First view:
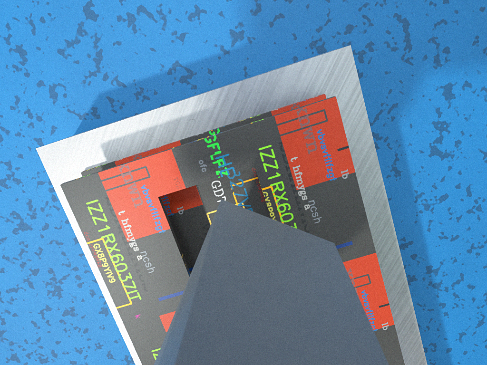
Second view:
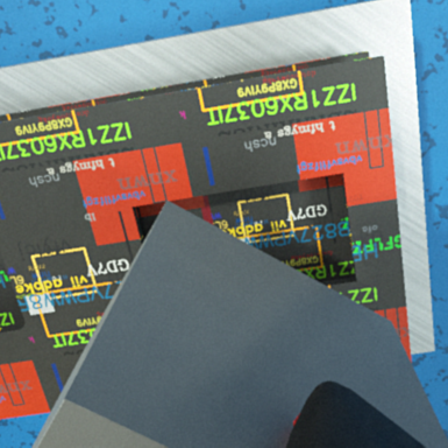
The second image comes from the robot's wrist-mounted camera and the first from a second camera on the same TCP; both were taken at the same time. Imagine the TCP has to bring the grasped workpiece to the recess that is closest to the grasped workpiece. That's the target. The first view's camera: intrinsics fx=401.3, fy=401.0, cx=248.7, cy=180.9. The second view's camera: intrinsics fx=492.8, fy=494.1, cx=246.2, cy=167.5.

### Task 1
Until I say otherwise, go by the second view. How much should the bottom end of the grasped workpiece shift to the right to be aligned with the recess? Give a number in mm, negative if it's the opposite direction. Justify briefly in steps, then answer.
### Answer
Leading end at (247, 316), recess at (246, 244)
Gap along the axis ≈ 29.3 mm
Pushed straight in, it lands at (248, 250)
Its miss has a component of 1.5 px to the right
Scale that way ≈ 3.88 px/mm
Offset = 1.5 / 3.88 = 0.4 mm
Final answer: -0.4
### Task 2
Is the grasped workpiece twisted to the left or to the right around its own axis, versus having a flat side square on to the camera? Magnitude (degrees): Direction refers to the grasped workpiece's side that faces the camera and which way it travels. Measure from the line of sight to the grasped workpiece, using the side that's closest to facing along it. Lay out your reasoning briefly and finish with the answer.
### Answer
Across its leading end, its midline runs from (134, 258) to (353, 371)
Square to the camera, that would run from (121, 313) to (373, 320)
So it's rolled about 29° to the right
Final answer: 29° right
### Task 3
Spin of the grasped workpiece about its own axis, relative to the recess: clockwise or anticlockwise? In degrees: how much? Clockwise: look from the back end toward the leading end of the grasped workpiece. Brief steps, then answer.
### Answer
Across its leading end, its midline runs from (134, 258) to (353, 371)
Matched to the recess, that would run from (124, 334) to (373, 298)
So it's rolled about 40° clockwise
Final answer: 40° clockwise
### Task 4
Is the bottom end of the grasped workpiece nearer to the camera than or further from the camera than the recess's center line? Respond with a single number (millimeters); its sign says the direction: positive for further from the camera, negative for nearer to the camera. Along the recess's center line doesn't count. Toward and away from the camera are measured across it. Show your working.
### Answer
The second view: leading end at (247, 316), recess at (246, 244)
The first view: leading end at (237, 312), recess at (234, 260)
Let g be the gap along the axis, d the offset away from the second view's camera, and s the offset to the right in the second view
s ≈ 0.4 mm
In the second view it looks 14.2 mm out along the axis: 0.44 g + 0.9 d = 14.2
In the first view it looks 12.2 mm out along the axis: 0.44 g - 0.17 d - 0.88 s = 12.2
Solving: g = 29.1 mm, d = 1.5 mm
Final answer: 1.5
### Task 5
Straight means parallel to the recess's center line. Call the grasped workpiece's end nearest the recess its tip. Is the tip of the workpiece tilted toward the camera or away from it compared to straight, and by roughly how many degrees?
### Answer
Away from the camera, 2°
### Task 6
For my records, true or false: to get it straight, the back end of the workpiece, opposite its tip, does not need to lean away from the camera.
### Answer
False
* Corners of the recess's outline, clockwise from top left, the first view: (157, 197), (254, 166), (303, 318), (215, 343)
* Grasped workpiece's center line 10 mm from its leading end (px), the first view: (234, 338)
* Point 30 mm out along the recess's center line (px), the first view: (230, 316)
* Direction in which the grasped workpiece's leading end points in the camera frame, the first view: [0.02, -0.27, 0.96]
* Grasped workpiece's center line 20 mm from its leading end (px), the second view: (245, 385)
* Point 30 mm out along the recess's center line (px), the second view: (245, 312)
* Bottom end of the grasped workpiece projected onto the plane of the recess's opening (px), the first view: (238, 258)
